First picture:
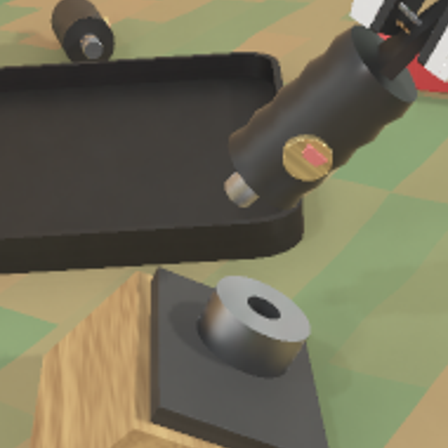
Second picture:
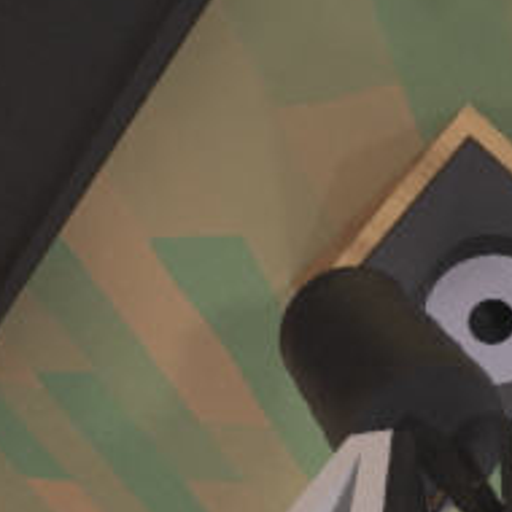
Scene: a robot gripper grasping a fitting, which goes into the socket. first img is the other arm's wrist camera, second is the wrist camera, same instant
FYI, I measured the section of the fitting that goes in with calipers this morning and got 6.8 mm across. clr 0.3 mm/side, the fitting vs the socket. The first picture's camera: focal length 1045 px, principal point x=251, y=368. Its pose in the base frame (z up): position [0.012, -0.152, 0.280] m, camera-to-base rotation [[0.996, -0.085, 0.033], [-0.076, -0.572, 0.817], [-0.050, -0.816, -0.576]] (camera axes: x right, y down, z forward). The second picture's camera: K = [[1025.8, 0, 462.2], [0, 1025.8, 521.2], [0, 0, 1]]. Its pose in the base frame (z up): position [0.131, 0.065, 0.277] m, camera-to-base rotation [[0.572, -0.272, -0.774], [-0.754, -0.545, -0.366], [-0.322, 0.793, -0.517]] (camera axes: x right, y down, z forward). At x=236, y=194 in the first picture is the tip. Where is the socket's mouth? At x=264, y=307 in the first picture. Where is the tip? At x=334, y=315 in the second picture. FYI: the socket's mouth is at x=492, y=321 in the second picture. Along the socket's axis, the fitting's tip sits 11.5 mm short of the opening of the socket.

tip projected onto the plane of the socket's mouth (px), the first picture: x=212, y=240

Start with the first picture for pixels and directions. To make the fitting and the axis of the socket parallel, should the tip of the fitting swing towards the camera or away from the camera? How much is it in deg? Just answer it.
9 degrees towards

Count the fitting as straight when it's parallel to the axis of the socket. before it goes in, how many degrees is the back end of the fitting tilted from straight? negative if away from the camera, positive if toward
+9°
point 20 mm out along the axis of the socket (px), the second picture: x=496, y=381
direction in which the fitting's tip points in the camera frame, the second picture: [-0.35, -0.49, 0.80]

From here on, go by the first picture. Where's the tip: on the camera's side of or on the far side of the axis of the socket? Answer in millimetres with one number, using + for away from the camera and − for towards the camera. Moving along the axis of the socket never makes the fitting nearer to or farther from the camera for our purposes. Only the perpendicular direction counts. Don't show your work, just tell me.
16.5

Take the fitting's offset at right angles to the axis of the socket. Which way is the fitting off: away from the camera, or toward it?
away
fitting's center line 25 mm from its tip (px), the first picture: x=323, y=117
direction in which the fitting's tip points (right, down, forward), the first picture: [-0.66, 0.49, 0.57]

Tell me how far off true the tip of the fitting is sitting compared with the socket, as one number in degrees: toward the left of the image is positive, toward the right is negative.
18°

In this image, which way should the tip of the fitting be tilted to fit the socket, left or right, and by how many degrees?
Right, 18 degrees
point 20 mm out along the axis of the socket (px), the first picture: x=312, y=224
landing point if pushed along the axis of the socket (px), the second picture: x=343, y=285

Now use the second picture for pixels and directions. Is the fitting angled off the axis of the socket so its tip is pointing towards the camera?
no

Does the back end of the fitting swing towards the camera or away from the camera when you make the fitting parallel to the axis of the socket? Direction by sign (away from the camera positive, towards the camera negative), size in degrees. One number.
5
